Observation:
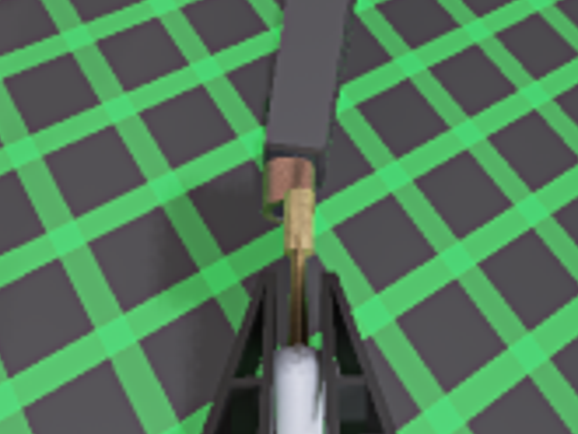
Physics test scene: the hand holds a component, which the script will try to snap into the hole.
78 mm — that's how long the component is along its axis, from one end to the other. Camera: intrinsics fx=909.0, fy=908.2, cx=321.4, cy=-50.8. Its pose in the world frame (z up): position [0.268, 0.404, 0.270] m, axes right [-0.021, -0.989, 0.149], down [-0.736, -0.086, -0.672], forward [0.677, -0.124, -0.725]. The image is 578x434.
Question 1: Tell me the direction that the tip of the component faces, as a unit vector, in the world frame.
[0.99, 0.01, 0.10]
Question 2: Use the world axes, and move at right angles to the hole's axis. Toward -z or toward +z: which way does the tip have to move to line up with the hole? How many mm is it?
8.2 mm -z
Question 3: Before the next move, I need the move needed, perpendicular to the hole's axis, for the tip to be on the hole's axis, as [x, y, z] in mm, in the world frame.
[0.0, 0.8, -8.2]
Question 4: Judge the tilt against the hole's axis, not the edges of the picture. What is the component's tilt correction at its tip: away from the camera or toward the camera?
The tip needs 6° away from the camera.
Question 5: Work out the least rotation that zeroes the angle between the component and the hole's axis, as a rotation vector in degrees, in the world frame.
[0, 6, -1]
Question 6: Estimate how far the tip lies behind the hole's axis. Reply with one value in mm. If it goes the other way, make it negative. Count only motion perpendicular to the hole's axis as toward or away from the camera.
-8.0
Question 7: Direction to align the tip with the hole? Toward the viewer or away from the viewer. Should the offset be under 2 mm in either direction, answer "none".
Away
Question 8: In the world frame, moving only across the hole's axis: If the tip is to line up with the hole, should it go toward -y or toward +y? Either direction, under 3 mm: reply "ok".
ok
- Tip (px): (298, 193)
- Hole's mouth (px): (288, 212)
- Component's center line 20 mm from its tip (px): (298, 307)
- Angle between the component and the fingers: 36°
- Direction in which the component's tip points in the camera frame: [-0.02, -0.80, 0.60]
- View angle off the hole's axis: 64°
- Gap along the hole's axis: 0.4 mm
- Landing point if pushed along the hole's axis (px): (298, 191)
